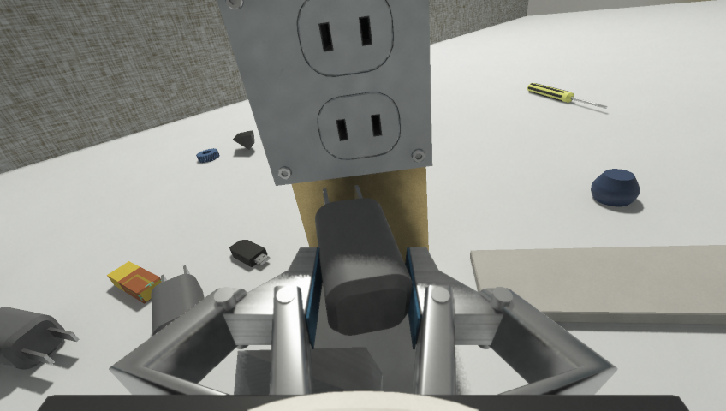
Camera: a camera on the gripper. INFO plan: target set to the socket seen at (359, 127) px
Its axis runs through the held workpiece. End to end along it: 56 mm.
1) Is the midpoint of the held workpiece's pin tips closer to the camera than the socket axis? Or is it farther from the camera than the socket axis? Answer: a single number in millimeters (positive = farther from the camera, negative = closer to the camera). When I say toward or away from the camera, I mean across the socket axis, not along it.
26.0

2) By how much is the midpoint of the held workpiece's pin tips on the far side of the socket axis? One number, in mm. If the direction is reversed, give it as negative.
26.0

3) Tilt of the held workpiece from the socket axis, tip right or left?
left

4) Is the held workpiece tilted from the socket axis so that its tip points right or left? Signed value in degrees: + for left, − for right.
11

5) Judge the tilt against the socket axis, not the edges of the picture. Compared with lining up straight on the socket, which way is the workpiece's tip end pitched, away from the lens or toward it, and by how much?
Toward the lens, 4°

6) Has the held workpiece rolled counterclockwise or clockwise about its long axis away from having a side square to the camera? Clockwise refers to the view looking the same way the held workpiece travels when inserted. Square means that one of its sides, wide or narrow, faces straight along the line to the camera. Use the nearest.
clockwise

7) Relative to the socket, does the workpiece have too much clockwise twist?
Yes.

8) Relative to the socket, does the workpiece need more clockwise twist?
No.

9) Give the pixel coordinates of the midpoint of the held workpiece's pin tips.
[340, 192]

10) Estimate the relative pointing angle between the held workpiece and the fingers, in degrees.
12°

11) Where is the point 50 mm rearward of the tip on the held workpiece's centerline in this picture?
[366, 293]

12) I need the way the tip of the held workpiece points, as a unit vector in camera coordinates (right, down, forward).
[-0.20, -0.59, 0.79]

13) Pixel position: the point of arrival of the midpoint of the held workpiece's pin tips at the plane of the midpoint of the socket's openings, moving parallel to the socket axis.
[341, 188]
